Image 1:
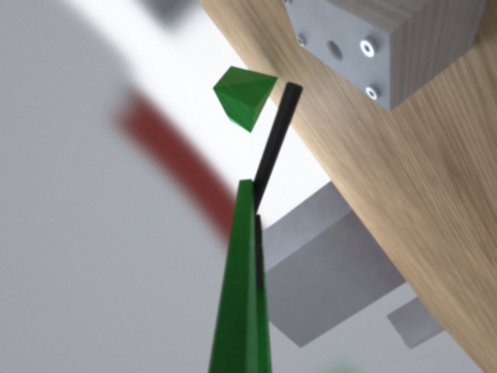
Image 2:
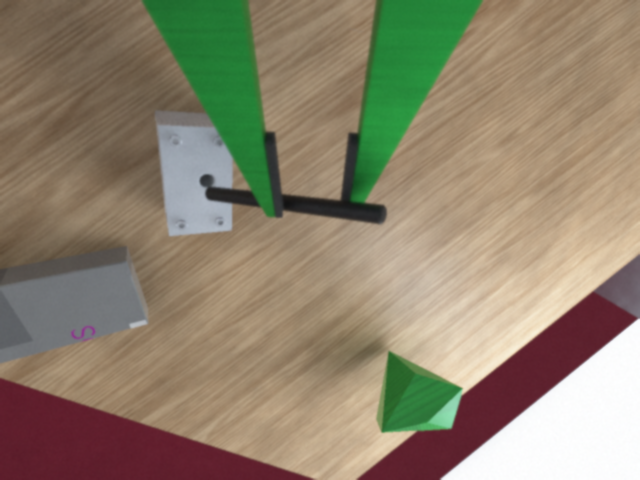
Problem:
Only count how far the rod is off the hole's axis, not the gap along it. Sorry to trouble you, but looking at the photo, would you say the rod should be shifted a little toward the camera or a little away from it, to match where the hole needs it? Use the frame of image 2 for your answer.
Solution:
away
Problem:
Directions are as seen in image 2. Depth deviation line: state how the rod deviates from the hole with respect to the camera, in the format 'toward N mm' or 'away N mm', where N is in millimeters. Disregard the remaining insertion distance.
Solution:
toward 1.6 mm
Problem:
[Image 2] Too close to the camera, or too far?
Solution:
Too close.
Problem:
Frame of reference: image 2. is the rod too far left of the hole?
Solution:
yes
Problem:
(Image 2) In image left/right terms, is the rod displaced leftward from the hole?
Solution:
Yes
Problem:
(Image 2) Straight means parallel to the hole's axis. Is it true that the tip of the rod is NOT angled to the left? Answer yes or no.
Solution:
no
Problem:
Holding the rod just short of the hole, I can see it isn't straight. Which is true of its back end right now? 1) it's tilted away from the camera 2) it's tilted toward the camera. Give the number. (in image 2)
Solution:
2
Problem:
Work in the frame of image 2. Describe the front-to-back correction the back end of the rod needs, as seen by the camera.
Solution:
Leaning away from the camera
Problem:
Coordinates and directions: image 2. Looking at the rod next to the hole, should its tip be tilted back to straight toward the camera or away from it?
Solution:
Its tip should be tilted back toward the camera.
